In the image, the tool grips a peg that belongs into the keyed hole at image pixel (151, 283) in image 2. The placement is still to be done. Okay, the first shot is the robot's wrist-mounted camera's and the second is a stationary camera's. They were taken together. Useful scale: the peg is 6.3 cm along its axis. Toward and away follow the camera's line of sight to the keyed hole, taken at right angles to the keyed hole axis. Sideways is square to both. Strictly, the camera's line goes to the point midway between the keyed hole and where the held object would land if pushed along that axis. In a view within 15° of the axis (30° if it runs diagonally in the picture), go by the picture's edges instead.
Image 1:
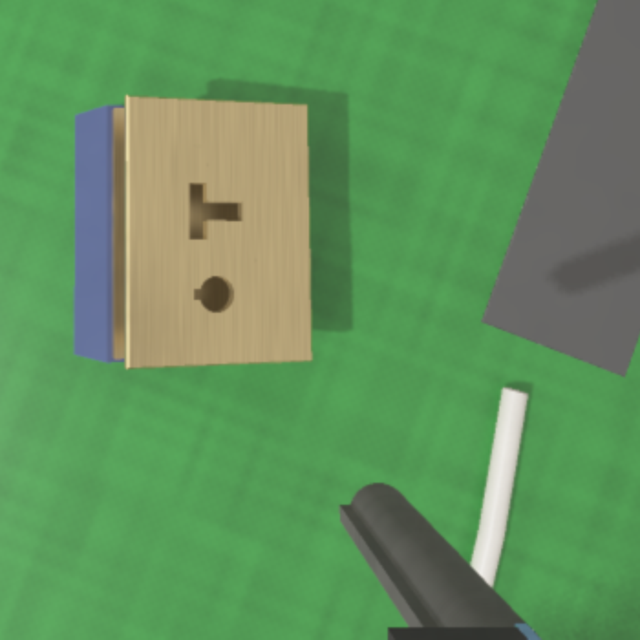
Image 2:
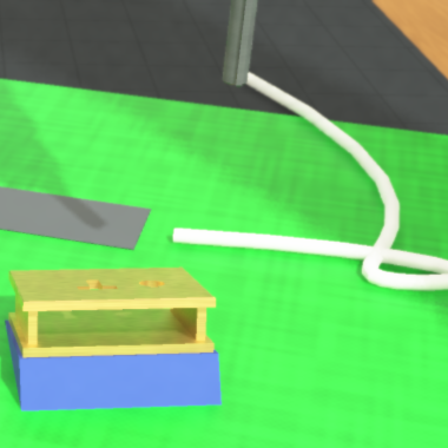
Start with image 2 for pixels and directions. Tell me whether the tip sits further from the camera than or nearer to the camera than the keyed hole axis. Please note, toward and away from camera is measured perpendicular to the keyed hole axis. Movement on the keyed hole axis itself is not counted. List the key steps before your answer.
Image 2: tip at [234, 81], keyed hole at [151, 283]
Image 1: tip at [377, 511], keyed hole at [216, 294]
Let g be the gap along the axis, d the offset away from image 2's camera, and s the offset to the right in image 2
s ≈ 24.9 mm
In image 2 it looks 67.0 mm out along the axis: 0.97 g + 0.23 d - 0.01 s = 67.0
In image 1 it looks 27.1 mm out along the axis: 0.33 g + 0.94 d - 0.05 s = 27.1
Solving: g = 67.8 mm, d = 6.3 mm
Answer: further
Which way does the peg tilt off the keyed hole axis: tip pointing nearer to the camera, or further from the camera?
further
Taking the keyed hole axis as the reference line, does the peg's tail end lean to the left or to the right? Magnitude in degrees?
4° right
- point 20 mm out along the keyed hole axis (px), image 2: [153, 225]
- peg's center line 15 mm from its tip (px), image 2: [240, 37]
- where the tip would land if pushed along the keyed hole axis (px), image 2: [226, 281]
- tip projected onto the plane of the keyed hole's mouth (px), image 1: [217, 405]
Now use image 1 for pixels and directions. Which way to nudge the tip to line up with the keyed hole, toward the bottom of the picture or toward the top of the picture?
up
